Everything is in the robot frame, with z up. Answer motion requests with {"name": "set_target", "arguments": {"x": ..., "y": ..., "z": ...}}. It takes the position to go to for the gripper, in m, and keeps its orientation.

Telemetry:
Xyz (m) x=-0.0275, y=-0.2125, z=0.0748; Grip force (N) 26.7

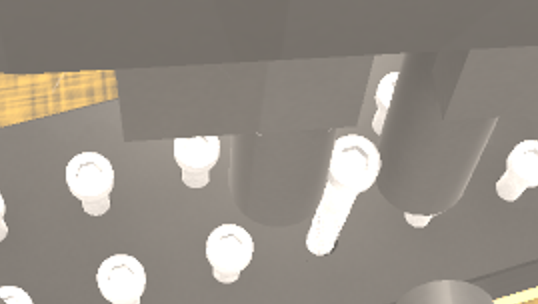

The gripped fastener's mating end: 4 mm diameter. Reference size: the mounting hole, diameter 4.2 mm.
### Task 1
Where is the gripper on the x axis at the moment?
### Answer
-0.0275

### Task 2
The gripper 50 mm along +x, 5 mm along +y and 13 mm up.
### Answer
{"name": "set_target", "arguments": {"x": 0.0225, "y": -0.2075, "z": 0.0878}}

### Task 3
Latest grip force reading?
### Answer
26.7 N
